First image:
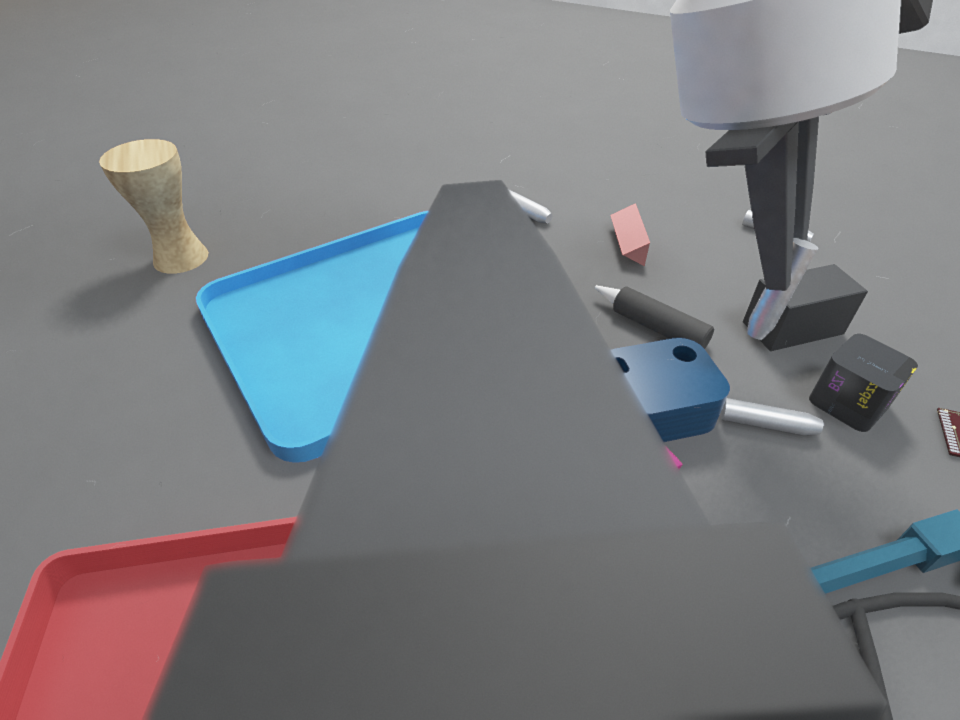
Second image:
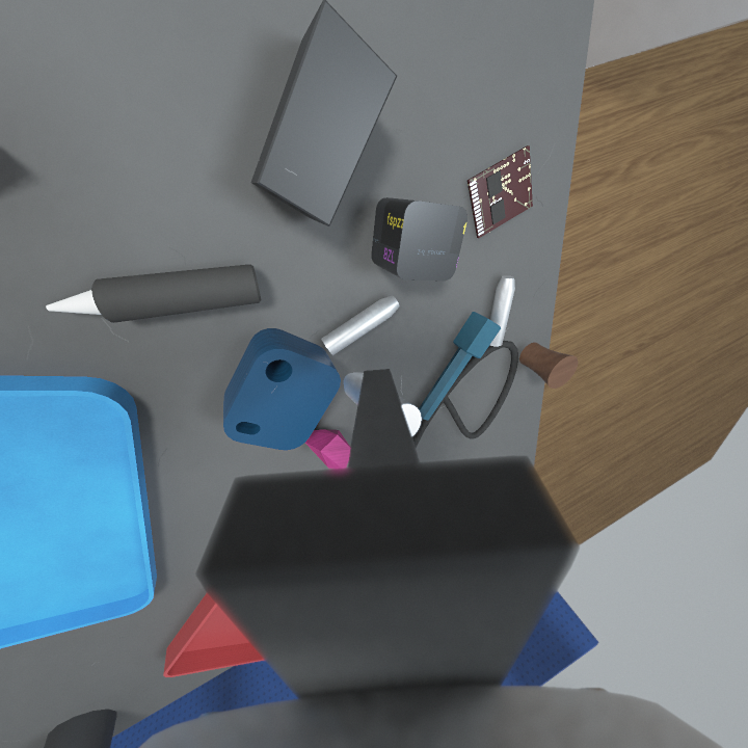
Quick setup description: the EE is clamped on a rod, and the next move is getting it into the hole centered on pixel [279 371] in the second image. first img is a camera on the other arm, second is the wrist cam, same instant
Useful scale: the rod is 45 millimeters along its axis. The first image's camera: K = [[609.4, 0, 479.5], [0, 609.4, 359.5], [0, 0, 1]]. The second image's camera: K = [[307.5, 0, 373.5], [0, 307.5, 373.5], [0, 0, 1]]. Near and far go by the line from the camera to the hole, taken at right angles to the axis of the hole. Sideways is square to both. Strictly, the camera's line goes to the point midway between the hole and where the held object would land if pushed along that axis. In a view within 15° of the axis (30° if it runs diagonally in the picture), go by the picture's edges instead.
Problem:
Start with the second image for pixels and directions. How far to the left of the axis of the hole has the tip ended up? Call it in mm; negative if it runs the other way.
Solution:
-27
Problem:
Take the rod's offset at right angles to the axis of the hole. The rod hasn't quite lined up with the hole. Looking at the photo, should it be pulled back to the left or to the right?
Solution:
It should be pulled back to the left.
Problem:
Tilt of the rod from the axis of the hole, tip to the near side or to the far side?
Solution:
Far side
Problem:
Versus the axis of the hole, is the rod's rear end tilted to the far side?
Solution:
No
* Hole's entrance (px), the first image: (684, 353)
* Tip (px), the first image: (755, 334)
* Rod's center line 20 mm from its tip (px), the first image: (775, 296)
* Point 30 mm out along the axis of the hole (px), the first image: (699, 307)
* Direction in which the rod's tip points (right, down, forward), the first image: [-0.21, 0.81, 0.55]
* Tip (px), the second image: (351, 381)
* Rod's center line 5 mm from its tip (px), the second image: (355, 384)
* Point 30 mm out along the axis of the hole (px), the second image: (289, 408)
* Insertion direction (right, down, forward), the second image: [-0.38, -0.49, 0.78]
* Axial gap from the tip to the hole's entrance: 26 mm
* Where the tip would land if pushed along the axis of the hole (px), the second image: (334, 353)
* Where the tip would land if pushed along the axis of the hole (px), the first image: (738, 375)
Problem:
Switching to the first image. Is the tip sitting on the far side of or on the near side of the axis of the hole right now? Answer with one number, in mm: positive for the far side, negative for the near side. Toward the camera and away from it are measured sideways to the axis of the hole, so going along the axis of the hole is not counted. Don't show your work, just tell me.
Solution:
-3
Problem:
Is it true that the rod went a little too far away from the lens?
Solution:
No
